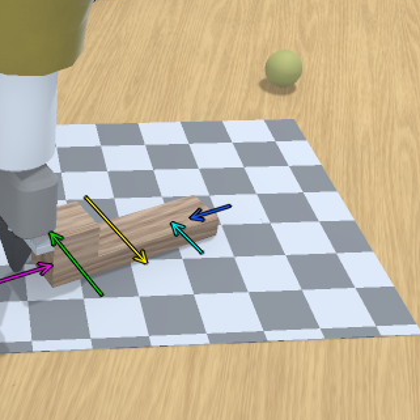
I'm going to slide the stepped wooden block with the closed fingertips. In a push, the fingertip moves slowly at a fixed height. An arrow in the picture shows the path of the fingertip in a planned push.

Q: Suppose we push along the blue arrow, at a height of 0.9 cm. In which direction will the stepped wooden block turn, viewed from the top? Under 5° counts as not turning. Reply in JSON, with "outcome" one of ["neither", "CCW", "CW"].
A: {"outcome": "neither"}

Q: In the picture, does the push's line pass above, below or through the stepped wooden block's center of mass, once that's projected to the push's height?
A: Through it

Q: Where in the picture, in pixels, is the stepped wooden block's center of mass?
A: (109, 237)

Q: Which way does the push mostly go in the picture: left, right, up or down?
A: left

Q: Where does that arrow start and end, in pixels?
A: From (229, 205) to (191, 217)
